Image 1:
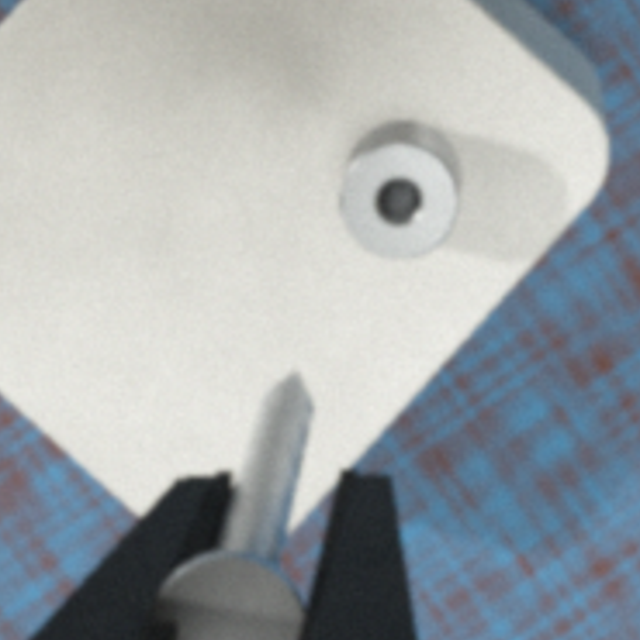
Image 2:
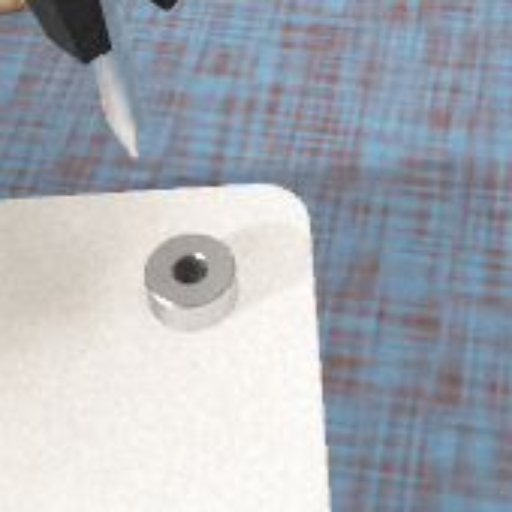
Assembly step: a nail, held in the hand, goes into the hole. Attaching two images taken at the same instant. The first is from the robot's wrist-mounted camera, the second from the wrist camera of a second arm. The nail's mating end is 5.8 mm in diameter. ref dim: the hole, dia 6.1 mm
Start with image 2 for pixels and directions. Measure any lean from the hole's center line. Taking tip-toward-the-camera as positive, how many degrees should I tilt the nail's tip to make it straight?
-5.4 degrees

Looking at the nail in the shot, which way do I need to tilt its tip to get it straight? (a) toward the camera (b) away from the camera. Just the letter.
b

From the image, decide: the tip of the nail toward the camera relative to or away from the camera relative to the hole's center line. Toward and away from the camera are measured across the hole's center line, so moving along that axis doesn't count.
Toward
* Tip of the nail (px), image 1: [296, 373]
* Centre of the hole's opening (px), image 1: [399, 201]
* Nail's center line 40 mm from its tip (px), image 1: [239, 588]
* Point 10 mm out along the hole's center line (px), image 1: [392, 235]
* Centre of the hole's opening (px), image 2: [189, 268]
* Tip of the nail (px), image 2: [135, 156]
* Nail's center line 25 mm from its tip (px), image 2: [106, 28]
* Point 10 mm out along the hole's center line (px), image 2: [184, 233]
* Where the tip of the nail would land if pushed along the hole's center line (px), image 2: [161, 303]
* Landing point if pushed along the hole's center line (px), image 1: [337, 216]
